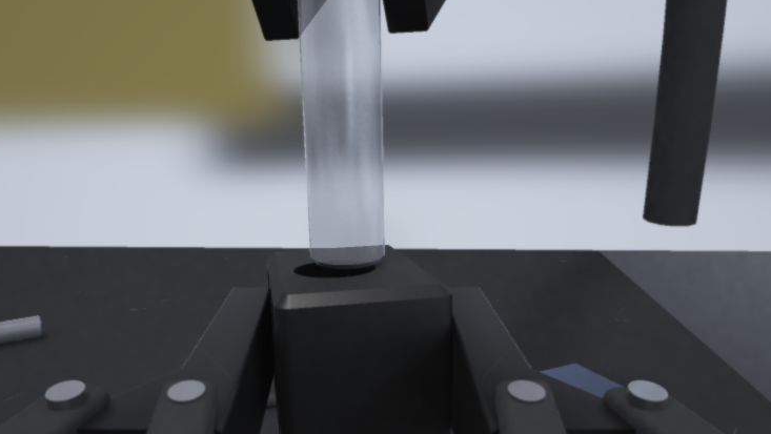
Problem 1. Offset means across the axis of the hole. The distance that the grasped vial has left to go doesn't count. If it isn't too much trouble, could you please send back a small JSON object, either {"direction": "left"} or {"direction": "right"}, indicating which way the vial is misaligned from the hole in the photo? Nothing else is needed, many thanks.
{"direction": "right"}
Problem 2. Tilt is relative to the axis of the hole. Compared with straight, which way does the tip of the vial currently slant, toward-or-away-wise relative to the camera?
Away from the camera
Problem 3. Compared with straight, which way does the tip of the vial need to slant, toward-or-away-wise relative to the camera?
Toward the camera
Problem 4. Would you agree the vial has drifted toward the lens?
No
